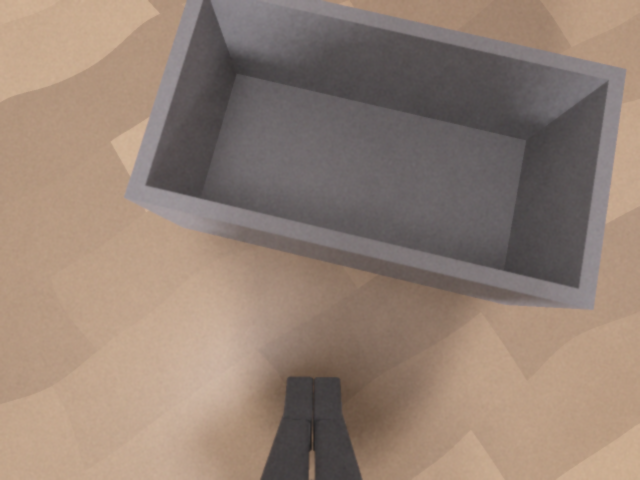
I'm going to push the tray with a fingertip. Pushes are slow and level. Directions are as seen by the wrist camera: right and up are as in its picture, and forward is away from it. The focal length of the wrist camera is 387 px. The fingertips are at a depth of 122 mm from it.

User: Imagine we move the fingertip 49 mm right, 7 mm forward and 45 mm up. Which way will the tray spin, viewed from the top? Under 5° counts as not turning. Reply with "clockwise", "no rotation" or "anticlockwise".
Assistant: anticlockwise

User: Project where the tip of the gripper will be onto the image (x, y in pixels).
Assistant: (461, 250)

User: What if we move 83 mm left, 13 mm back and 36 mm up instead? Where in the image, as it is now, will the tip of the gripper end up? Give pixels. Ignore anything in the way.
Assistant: (16, 283)
